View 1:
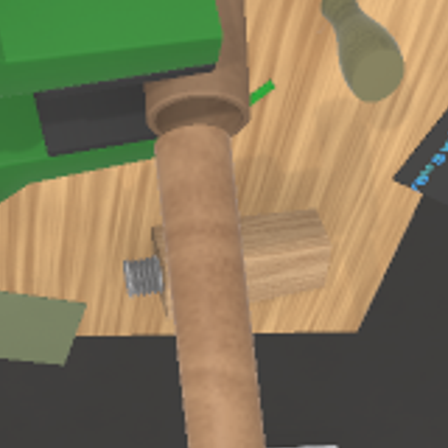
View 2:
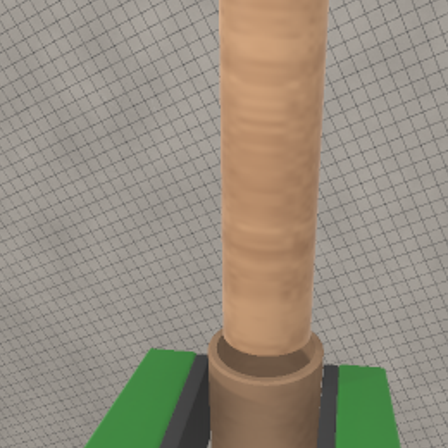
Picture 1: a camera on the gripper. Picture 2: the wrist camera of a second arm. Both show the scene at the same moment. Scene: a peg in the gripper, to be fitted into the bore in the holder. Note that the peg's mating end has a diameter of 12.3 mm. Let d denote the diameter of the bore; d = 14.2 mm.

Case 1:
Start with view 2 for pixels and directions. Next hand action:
Swing the peg's rear end 3° to the near side, pivoting on its tip. Move the peg 1.3 mm to the far side. Then guide it straight in.
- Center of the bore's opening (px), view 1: [199, 120]
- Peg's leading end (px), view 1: [192, 144]
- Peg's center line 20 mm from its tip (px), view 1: [206, 269]
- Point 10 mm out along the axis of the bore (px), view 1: [202, 183]
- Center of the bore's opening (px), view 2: [266, 347]
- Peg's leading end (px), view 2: [267, 332]
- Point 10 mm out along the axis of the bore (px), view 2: [267, 288]
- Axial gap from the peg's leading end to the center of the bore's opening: 3.6 mm
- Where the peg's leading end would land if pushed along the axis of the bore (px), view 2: [266, 352]
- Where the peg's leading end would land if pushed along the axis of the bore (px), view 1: [190, 121]
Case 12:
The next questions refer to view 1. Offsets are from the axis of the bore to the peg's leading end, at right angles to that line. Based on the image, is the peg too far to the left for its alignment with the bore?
Yes
